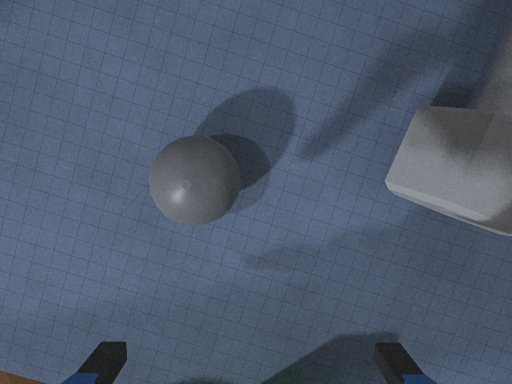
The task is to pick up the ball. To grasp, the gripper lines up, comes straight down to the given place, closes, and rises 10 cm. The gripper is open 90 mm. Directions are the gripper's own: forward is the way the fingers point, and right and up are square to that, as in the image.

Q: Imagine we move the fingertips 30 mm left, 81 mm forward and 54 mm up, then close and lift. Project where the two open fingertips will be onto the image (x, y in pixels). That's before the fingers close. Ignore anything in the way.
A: (126, 182) and (278, 183)

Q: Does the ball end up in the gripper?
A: Yes

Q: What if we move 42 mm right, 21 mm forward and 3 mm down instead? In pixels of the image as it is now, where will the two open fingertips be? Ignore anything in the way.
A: (243, 327) and (451, 328)

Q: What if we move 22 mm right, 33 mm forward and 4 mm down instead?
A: (203, 318) and (395, 319)

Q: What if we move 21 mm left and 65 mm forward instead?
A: (134, 282) and (294, 282)

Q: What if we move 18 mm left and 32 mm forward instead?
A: (115, 309) and (309, 310)

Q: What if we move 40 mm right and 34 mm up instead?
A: (237, 260) and (491, 262)

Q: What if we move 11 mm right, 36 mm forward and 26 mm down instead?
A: (181, 357) and (367, 357)

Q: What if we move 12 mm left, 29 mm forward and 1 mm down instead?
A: (125, 315) and (325, 316)
